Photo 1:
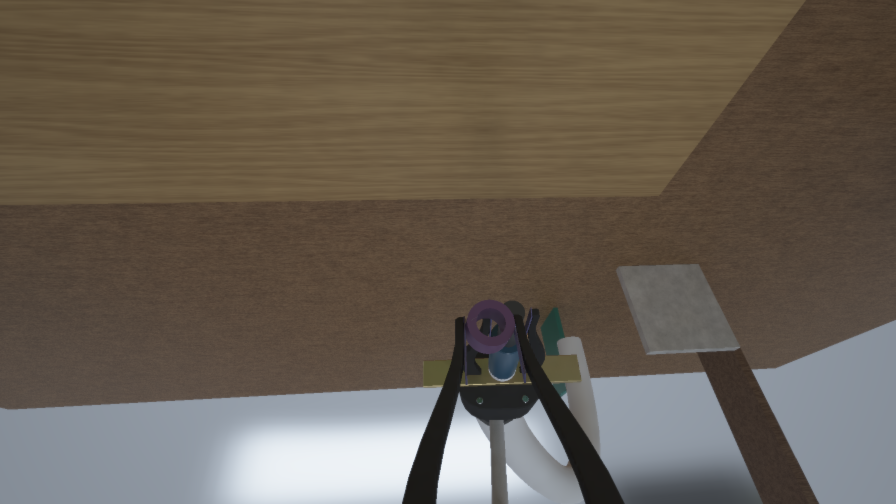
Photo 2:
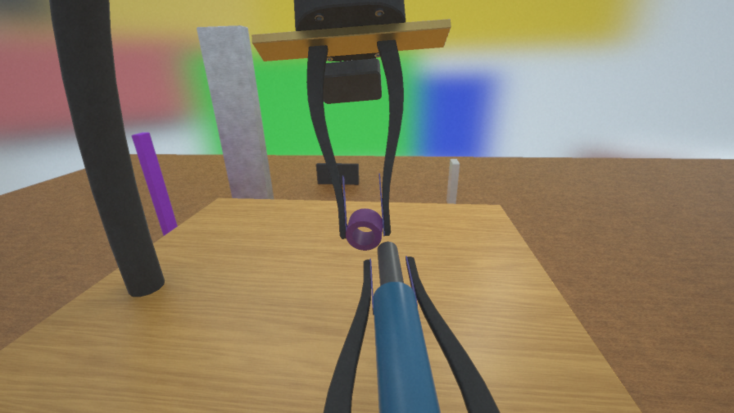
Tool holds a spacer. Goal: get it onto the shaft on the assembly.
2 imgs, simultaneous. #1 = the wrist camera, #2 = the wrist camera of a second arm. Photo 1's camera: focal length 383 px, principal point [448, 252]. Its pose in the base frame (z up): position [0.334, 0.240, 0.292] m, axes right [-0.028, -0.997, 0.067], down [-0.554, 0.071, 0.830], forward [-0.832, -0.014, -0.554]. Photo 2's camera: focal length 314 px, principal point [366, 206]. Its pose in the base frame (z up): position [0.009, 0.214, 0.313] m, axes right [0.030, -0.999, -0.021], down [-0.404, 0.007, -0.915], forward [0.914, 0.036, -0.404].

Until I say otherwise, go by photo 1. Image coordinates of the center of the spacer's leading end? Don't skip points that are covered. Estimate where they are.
[486, 331]
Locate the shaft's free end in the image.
[512, 311]
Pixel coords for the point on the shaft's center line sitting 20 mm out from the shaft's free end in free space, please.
[515, 294]
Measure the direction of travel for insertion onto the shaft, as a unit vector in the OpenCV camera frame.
[0.07, 0.50, 0.86]
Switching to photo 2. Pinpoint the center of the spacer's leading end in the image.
[363, 236]
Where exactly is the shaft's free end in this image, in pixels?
[387, 250]
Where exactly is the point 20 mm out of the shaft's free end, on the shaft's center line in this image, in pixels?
[384, 231]
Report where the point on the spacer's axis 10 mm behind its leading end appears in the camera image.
[365, 226]
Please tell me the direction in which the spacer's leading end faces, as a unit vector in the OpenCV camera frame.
[-0.10, 0.49, -0.87]
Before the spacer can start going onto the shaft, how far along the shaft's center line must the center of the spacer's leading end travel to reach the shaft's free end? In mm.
1.4 mm
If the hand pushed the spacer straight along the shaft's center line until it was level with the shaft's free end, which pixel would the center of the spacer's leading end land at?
[363, 237]
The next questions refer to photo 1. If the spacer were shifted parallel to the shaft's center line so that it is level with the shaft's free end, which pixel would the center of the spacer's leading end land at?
[486, 332]
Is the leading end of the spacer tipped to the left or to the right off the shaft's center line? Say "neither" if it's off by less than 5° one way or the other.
Left
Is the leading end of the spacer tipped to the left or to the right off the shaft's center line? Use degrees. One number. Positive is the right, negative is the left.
-7.2
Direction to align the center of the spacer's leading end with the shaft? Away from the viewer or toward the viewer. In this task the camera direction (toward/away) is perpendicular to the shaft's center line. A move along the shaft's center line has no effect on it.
Away
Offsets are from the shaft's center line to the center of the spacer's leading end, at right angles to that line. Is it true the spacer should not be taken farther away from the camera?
No
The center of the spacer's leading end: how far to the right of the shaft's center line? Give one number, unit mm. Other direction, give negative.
-10.8
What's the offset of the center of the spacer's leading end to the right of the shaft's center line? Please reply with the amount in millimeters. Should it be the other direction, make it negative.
-10.8
